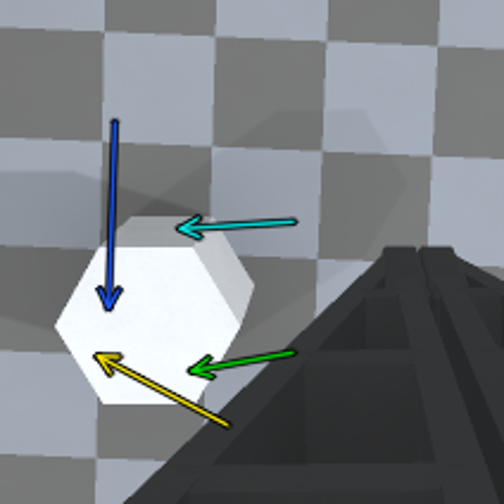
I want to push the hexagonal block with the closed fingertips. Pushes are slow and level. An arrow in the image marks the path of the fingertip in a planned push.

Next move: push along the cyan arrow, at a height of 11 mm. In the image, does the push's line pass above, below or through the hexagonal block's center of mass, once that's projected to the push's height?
Above it

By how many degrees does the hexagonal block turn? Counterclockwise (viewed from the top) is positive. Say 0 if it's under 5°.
34
